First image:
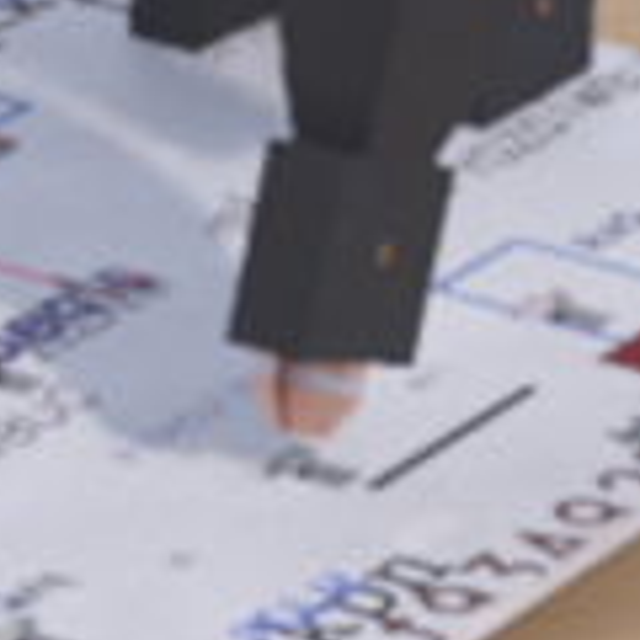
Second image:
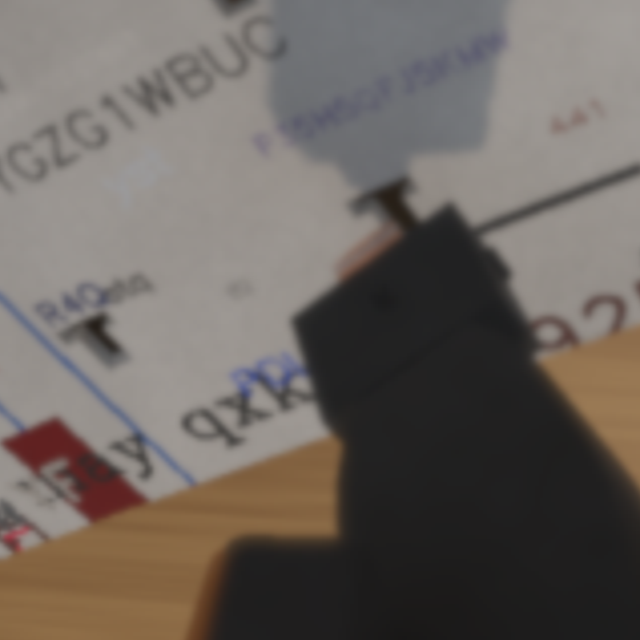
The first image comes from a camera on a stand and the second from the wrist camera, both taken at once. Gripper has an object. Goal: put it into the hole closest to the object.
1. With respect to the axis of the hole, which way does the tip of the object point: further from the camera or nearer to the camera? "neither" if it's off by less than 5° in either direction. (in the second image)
further
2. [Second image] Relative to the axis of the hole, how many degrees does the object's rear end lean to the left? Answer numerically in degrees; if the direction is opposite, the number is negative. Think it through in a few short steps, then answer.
Tip at (376, 249)
30 mm back along its center line: (491, 518)
If it were straight, that would be at (335, 599)
The difference has a component of 144.5 px to the right
At about 17.28 px/mm, that's 144.5 / 17.28 = 8.4 mm
Its rear end leans asin(8.4 / 30) = 16° that way, so its tip points to the left
=> -16
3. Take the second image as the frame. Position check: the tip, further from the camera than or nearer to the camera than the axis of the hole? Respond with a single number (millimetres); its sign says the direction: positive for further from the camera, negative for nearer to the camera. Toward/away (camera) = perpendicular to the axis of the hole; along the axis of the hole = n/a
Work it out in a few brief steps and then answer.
The second image: tip at (376, 249), hole at (395, 215)
The first image: tip at (302, 435), hole at (313, 470)
Let g be the gap along the axis, d the offset away from the second image's camera, and s the offset to the right in the second image
s ≈ -1.1 mm
In the second image it looks 2.6 mm out along the axis: 0.66 g + 0.75 d + 0.01 s = 2.6
In the first image it looks 2.0 mm out along the axis: 0.91 g - 0.39 d + 0.14 s = 2.0
Solving: g = 2.8 mm, d = 1.0 mm
=> +1.0
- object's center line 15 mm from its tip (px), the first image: (355, 188)
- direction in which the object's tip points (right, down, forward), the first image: [-0.21, 0.97, 0.13]
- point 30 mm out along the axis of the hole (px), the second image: (358, 551)
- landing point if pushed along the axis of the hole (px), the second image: (379, 223)
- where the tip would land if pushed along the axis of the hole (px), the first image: (301, 478)
